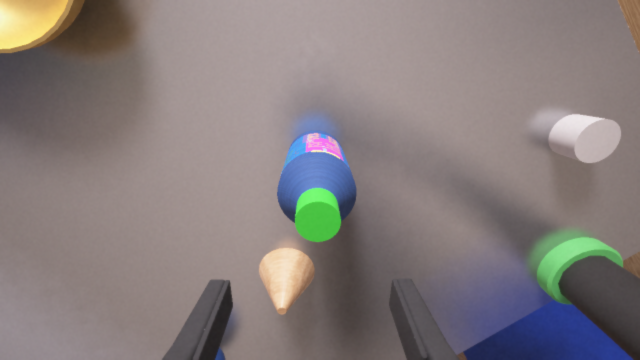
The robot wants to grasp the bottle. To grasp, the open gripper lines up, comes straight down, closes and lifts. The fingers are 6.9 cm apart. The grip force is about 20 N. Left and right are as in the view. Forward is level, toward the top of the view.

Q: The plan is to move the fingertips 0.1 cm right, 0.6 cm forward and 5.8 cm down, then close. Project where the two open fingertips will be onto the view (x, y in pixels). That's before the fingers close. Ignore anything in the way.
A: (258, 216) and (368, 216)

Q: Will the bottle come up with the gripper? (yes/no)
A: yes

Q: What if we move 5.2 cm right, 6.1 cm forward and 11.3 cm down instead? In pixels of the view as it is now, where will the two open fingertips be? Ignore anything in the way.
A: (335, 112) and (428, 113)

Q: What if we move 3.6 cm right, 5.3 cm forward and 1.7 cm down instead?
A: (315, 163) and (474, 164)

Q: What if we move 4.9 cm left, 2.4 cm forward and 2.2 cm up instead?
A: (52, 286) and (265, 285)

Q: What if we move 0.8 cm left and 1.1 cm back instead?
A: (217, 311) and (371, 310)

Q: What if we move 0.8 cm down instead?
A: (236, 280) and (385, 279)

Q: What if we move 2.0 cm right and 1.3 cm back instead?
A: (279, 315) and (430, 314)

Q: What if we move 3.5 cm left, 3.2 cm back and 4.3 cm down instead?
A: (199, 282) and (311, 281)
